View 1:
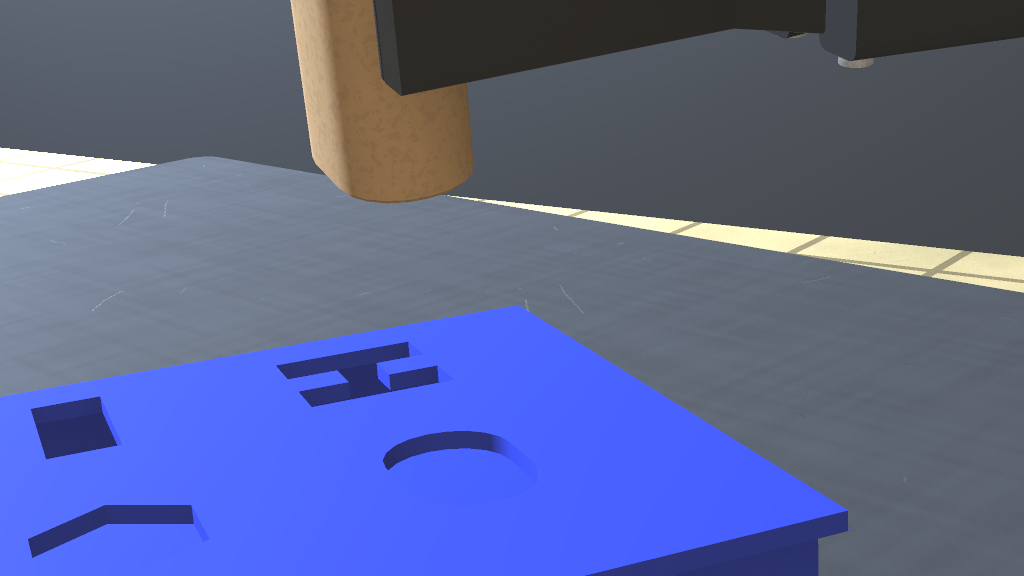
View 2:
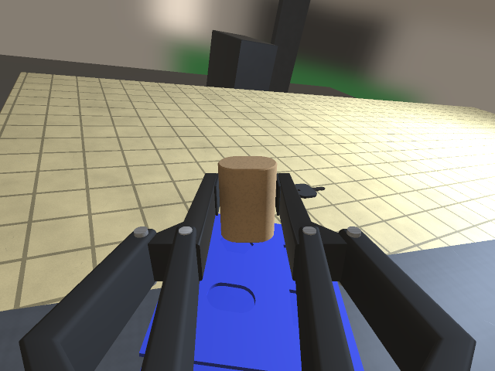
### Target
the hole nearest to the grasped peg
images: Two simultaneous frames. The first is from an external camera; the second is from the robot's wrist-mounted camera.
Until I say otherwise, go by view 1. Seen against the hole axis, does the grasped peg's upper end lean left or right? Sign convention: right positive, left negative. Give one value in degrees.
-1
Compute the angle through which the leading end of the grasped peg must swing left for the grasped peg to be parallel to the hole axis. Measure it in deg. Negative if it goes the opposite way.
1
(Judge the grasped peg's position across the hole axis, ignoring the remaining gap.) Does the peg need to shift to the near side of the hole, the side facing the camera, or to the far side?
far
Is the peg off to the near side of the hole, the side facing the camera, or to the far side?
near
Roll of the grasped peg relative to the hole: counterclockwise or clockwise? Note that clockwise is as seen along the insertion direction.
counterclockwise
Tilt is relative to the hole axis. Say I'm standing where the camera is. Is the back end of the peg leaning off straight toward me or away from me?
Toward
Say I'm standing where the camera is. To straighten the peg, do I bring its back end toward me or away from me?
Away
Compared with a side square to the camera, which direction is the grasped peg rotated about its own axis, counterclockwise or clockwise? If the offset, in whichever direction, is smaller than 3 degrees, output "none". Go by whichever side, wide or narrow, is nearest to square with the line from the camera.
counterclockwise
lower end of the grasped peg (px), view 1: [392, 164]
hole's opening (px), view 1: [460, 465]
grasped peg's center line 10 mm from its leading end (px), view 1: [384, 98]
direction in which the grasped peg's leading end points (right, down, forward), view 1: [0.07, 0.89, 0.46]
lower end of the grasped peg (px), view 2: [247, 232]
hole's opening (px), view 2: [231, 297]
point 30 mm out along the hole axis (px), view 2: [239, 262]
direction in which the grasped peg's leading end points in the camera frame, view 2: [0.00, 0.91, 0.43]
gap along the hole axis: 47.2 mm
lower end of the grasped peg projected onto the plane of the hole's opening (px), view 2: [234, 289]
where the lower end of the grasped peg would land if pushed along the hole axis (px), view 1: [418, 471]
